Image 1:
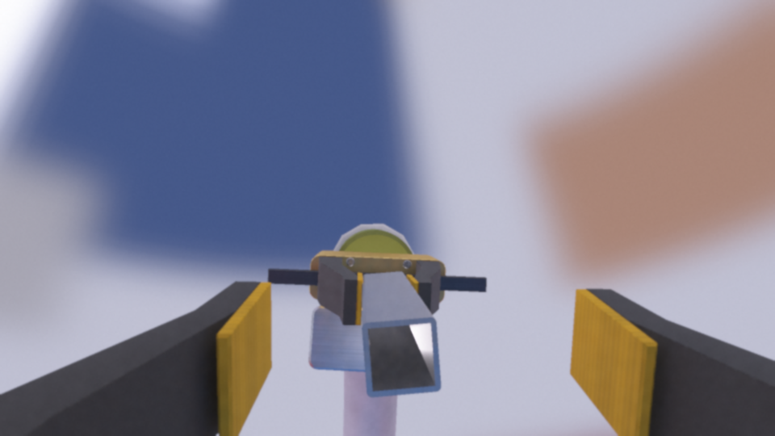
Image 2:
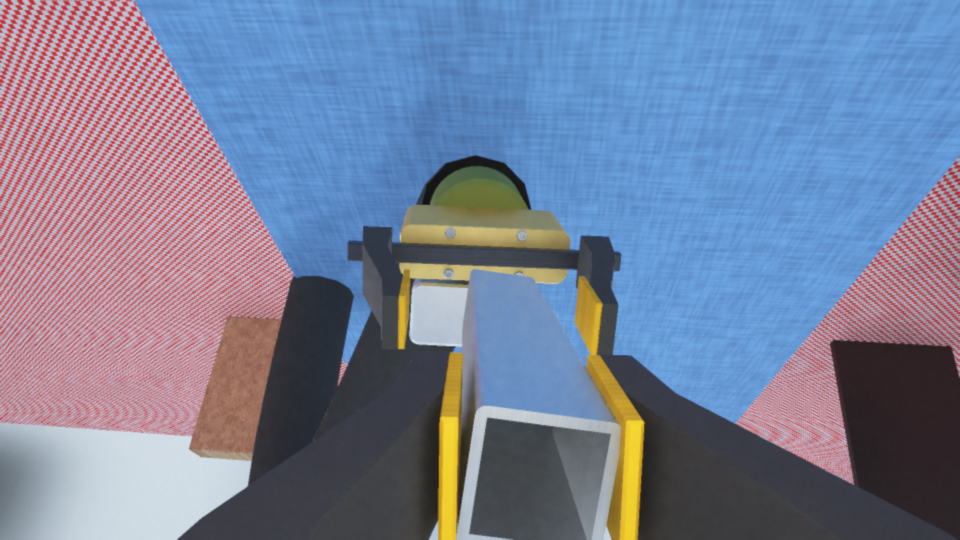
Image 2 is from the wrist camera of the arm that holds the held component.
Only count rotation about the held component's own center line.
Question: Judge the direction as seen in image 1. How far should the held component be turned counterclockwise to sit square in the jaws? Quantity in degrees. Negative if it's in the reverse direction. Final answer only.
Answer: -7
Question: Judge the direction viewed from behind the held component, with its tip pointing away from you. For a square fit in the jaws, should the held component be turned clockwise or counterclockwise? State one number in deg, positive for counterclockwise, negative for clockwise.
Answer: 7
